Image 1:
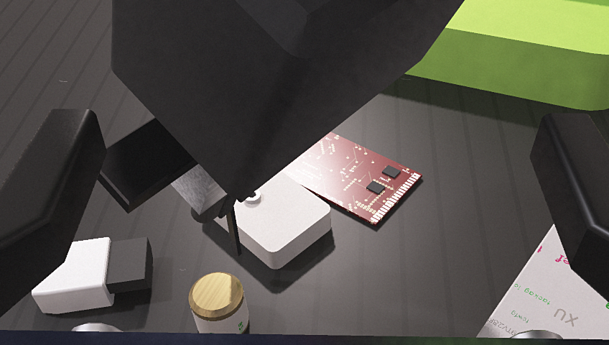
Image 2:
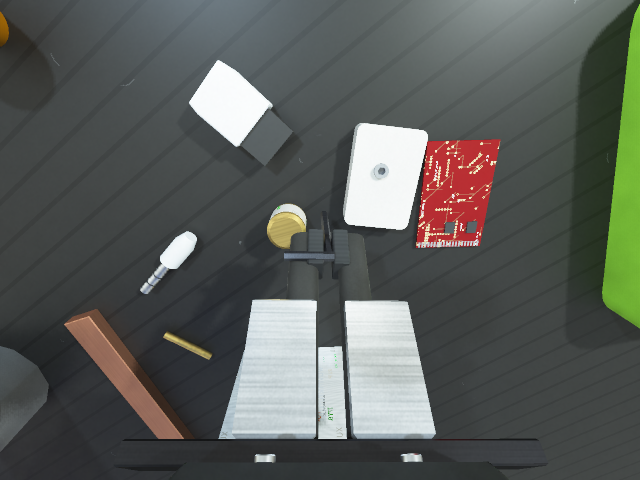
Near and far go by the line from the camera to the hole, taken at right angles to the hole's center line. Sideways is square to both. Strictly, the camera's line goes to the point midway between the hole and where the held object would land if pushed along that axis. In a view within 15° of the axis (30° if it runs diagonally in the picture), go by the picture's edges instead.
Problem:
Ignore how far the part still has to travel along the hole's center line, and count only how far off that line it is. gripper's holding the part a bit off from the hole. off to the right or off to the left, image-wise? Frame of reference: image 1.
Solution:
to the left

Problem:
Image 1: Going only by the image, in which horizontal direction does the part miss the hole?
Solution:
Leftward

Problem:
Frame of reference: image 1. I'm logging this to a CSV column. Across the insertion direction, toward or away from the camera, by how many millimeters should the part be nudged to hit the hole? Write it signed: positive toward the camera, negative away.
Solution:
-37.4
